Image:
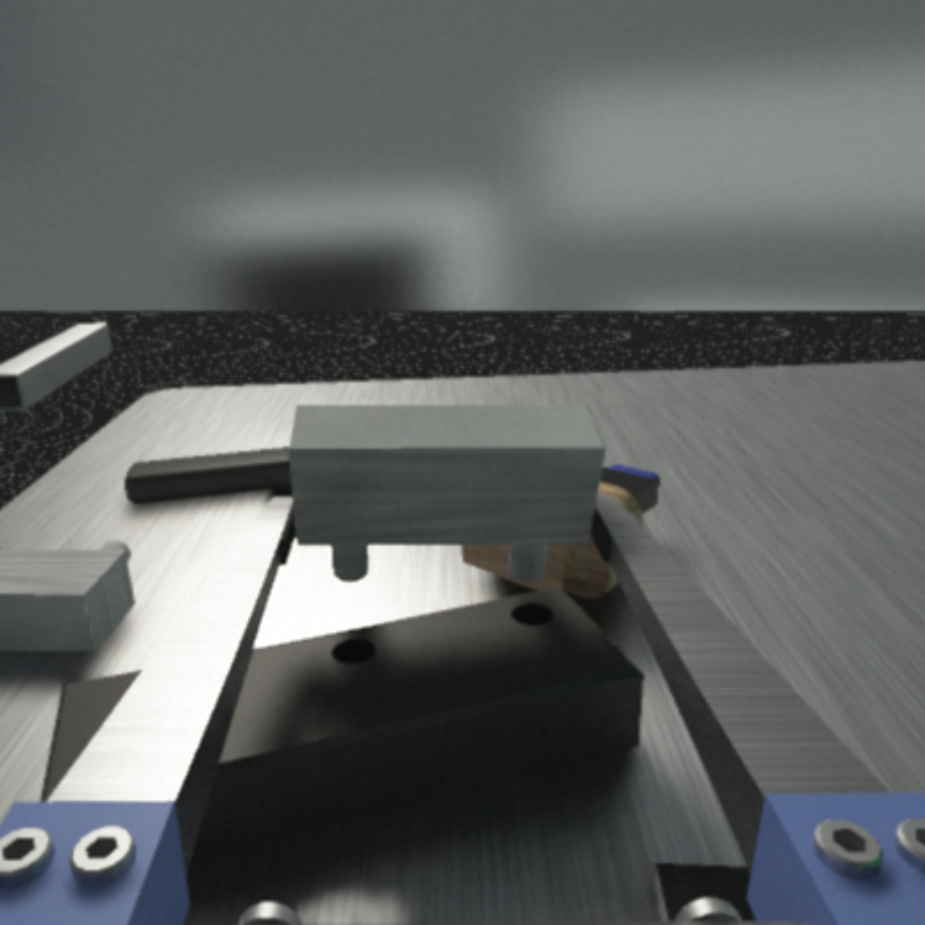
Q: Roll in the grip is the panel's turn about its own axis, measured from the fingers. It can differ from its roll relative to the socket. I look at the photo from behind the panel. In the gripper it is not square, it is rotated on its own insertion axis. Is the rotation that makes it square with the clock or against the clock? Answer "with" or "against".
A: with
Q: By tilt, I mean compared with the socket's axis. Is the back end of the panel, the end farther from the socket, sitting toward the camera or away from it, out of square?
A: Toward the camera
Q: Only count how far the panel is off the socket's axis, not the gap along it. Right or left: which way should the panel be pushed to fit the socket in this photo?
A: It should be pushed to the right.
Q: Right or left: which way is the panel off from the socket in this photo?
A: It's off to the left.
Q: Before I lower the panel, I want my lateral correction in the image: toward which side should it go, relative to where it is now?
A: The right.
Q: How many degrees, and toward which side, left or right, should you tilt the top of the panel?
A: 4 degrees, left
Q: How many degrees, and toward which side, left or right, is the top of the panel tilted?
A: 4 degrees, right
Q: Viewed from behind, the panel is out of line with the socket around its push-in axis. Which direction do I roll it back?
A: Counterclockwise
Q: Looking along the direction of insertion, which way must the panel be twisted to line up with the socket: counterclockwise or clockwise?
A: counterclockwise
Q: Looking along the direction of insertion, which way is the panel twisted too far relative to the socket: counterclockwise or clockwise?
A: clockwise
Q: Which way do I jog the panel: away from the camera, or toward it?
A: toward
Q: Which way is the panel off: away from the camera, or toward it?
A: away
